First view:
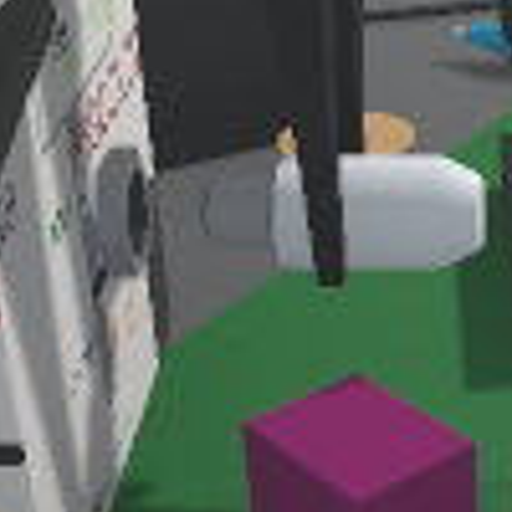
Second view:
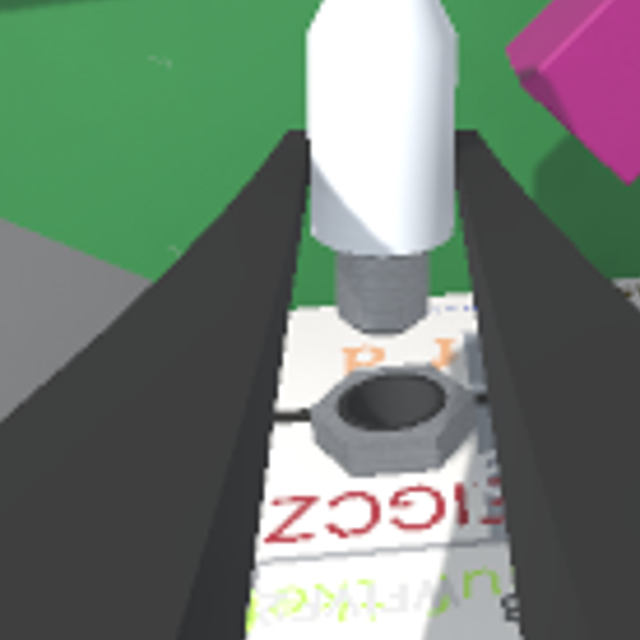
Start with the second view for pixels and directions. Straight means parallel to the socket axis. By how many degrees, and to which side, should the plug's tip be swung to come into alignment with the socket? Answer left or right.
6 degrees, right
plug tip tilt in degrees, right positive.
-6
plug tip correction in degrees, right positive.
6
